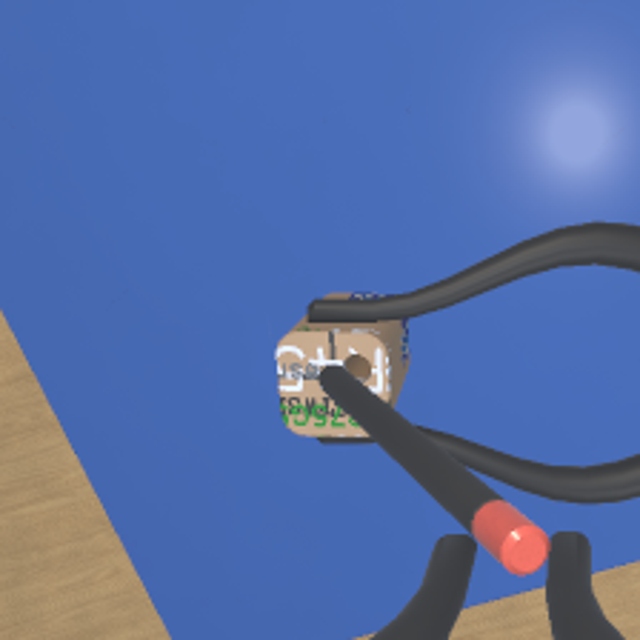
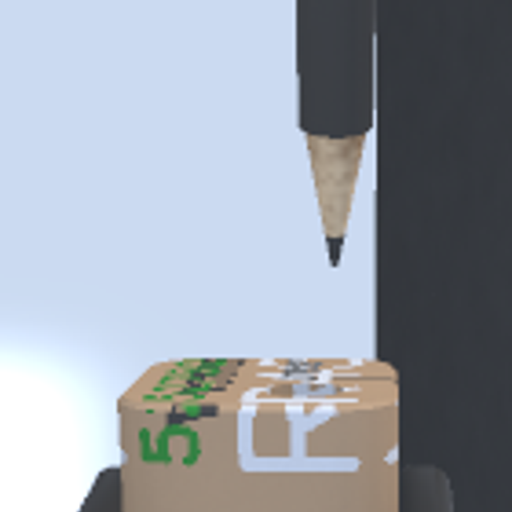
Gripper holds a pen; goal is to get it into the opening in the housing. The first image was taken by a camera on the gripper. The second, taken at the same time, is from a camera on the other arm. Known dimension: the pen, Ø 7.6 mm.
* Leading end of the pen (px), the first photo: (320, 367)
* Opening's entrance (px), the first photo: (356, 369)
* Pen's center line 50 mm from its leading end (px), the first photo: (370, 411)
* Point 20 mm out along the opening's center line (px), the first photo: (346, 387)
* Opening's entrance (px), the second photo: (304, 389)
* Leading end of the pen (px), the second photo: (334, 265)
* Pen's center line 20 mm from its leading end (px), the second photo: (335, 78)
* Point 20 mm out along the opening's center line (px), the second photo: (301, 191)
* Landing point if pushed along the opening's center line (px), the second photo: (335, 377)
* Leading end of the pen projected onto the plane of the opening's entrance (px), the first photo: (327, 357)
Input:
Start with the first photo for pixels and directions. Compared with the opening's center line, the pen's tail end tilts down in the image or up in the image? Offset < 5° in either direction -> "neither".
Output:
neither
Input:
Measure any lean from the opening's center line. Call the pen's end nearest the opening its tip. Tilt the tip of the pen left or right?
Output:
Right
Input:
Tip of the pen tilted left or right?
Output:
Left
